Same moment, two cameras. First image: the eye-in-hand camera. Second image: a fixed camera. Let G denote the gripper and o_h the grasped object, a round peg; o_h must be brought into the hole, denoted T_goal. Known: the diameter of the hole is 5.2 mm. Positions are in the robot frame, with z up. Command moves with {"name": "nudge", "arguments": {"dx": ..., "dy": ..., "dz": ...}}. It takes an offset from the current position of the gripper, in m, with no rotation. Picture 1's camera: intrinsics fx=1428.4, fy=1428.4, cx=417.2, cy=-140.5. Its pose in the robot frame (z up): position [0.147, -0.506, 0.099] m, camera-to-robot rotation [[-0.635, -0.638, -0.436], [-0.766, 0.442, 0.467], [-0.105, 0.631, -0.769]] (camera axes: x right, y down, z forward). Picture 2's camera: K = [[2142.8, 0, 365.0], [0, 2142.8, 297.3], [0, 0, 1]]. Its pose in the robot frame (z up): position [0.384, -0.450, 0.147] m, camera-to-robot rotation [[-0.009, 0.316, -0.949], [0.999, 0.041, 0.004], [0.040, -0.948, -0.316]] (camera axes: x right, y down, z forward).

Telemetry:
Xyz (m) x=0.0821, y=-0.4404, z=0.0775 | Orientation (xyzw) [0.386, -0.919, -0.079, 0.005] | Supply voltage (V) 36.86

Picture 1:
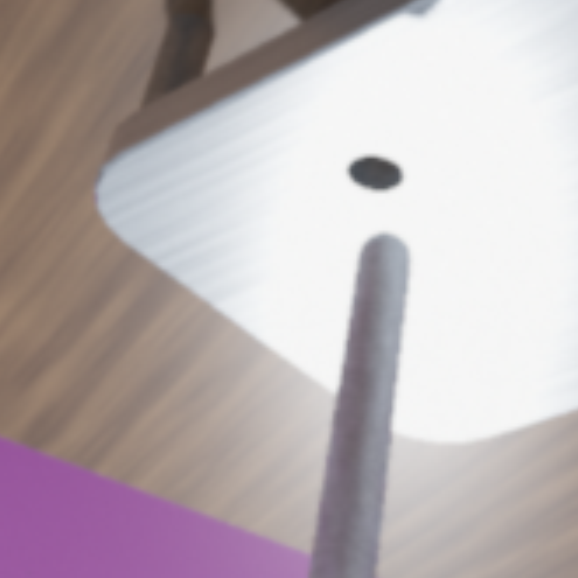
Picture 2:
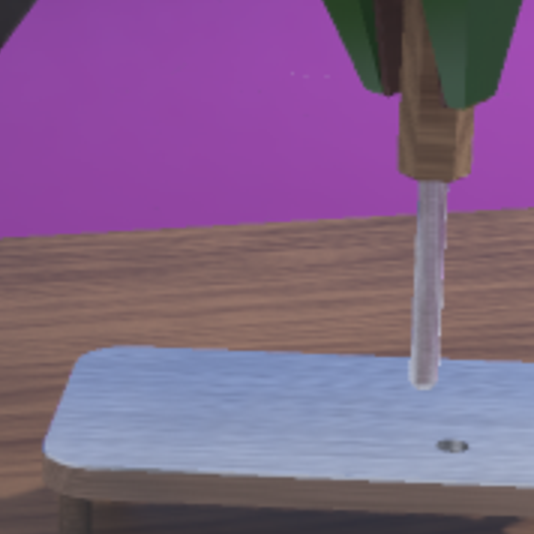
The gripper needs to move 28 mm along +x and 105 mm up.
{"name": "nudge", "arguments": {"dx": 0.0280, "dy": 0.0000, "dz": 0.1050}}

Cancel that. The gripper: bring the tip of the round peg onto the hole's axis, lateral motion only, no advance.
{"name": "nudge", "arguments": {"dx": -0.0024, "dy": 0.0050, "dz": 0.0000}}

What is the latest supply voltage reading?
36.86 V
